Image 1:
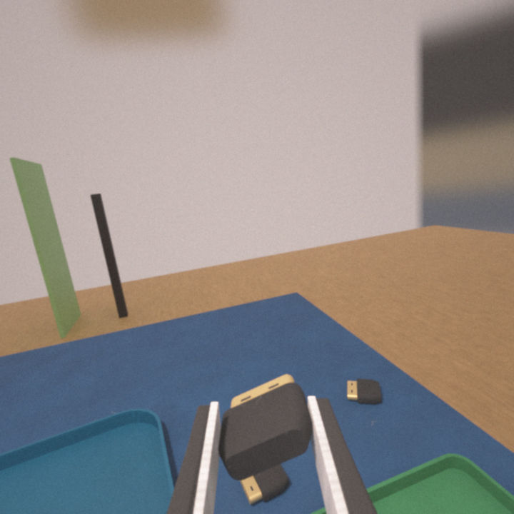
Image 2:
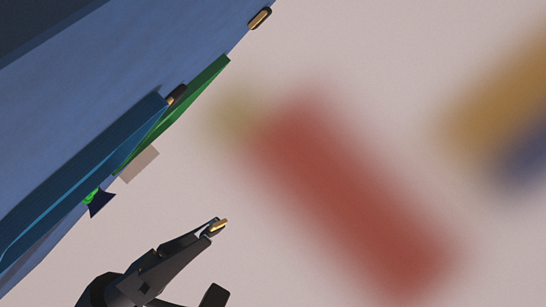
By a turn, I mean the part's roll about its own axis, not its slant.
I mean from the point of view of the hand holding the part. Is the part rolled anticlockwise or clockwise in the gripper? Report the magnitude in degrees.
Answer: anticlockwise, 22°
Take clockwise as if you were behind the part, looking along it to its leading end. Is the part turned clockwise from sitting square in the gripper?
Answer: no
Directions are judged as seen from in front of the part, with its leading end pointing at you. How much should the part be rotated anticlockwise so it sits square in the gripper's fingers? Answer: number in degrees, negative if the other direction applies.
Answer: 22
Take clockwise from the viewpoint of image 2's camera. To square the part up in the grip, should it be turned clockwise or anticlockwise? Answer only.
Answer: anticlockwise
